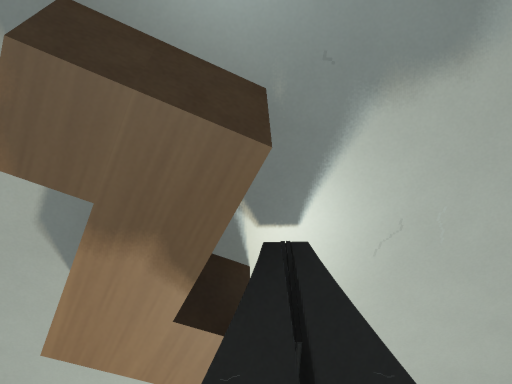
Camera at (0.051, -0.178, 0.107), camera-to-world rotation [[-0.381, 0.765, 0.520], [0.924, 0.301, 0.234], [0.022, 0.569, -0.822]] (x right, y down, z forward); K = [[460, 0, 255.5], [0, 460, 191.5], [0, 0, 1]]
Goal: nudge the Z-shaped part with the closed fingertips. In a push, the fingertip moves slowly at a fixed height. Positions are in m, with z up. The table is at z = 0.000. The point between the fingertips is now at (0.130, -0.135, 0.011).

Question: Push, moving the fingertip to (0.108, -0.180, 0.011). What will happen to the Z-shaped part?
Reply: It slides, and turns counterclockwise by about 30° (seen from above).
